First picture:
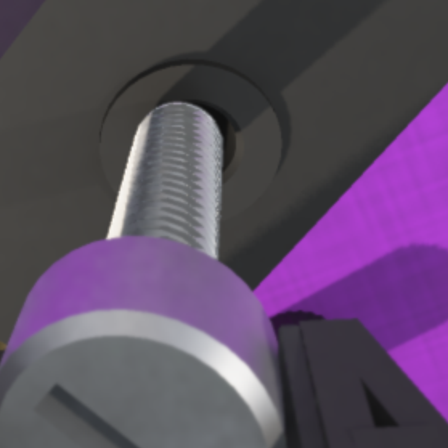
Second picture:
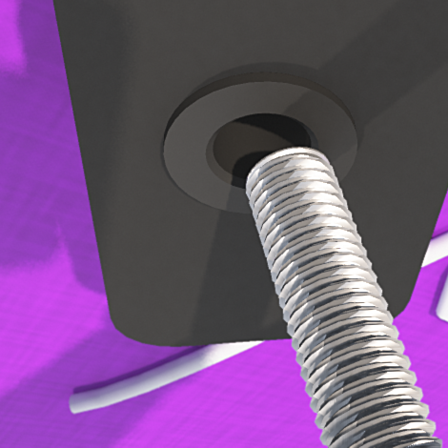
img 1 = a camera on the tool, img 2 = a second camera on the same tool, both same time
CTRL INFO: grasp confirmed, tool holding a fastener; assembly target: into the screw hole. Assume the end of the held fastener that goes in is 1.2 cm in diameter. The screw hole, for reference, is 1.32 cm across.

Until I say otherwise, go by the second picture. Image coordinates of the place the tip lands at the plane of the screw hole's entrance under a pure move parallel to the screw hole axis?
(286, 159)
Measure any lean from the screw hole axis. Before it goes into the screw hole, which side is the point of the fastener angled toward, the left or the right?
It's angled toward the left.
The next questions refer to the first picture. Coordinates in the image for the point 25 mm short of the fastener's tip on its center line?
(164, 233)
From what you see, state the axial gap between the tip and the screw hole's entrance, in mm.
3.0
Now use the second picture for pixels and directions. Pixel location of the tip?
(287, 175)
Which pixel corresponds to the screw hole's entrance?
(263, 153)
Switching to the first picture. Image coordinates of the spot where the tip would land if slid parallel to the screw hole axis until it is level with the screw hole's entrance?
(177, 130)
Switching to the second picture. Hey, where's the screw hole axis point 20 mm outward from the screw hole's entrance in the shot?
(274, 277)
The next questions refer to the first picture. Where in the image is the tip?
(179, 141)
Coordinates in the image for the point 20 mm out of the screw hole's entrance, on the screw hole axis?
(204, 234)
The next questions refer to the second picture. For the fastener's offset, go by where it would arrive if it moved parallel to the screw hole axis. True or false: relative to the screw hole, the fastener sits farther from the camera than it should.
True
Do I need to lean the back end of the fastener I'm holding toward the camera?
Yes.
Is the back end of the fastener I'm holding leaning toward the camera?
No.
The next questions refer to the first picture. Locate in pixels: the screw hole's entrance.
(190, 148)
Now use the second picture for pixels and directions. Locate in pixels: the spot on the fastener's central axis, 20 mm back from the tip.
(331, 299)
